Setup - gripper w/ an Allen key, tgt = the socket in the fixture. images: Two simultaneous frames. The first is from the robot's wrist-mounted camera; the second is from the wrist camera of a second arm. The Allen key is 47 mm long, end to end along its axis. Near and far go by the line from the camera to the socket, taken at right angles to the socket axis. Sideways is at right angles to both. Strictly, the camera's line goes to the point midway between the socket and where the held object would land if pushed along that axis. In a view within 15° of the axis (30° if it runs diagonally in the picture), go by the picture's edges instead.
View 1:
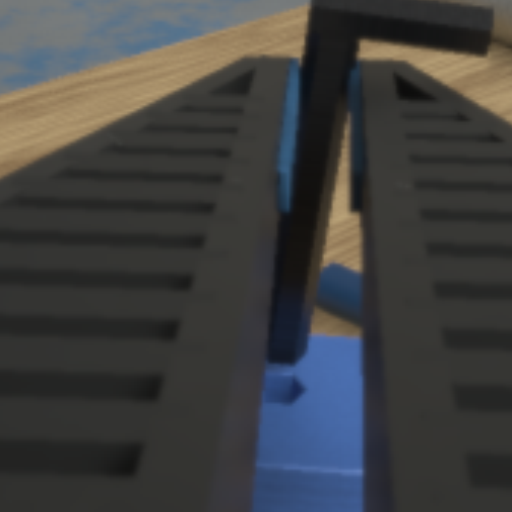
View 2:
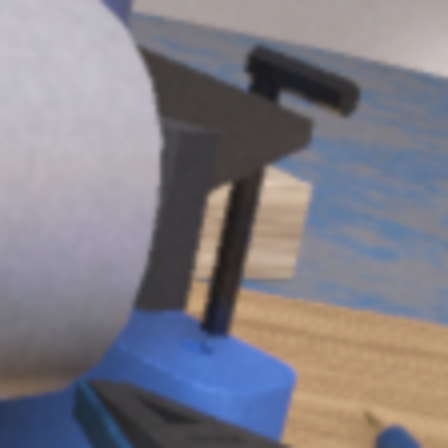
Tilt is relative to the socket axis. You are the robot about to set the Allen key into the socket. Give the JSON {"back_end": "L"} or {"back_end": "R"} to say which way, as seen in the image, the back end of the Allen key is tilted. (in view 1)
{"back_end": "R"}

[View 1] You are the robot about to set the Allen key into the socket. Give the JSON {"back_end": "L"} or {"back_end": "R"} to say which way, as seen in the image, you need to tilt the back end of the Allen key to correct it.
{"back_end": "L"}

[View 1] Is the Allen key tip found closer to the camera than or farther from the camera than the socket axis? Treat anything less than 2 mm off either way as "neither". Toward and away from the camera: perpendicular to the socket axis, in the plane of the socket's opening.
Farther

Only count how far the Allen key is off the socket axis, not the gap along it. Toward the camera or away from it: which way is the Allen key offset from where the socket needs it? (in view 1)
Away

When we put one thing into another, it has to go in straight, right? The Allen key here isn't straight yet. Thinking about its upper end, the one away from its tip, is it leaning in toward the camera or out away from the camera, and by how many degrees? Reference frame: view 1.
In toward the camera, 4 degrees.

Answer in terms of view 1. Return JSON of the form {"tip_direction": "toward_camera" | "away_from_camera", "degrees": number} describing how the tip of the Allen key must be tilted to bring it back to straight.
{"tip_direction": "toward_camera", "degrees": 4}

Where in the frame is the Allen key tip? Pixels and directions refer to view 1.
(281, 352)

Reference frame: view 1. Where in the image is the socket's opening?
(277, 387)

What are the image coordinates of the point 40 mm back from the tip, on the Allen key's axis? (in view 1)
(330, 51)

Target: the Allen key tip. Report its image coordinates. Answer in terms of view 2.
(214, 331)

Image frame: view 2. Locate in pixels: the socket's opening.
(197, 346)

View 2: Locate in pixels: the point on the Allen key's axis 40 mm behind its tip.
(264, 95)

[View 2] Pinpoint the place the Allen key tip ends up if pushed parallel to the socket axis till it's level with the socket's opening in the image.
(211, 344)

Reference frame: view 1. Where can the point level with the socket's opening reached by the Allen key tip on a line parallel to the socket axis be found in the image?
(280, 369)

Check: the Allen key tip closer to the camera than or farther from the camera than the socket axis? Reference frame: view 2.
Farther

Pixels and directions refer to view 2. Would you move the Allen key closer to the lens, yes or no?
Yes
